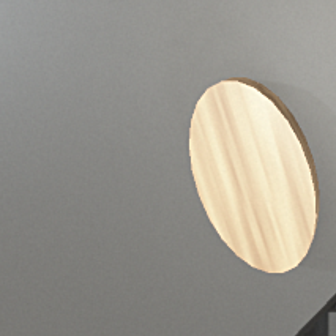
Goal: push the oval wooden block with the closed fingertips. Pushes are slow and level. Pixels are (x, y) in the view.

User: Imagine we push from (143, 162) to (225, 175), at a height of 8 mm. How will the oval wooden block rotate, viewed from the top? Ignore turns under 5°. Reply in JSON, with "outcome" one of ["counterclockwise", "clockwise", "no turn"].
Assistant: {"outcome": "no turn"}

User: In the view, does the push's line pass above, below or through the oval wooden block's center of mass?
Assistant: Through it

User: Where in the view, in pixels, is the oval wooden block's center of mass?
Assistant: (257, 177)

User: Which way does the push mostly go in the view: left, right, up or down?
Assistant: right
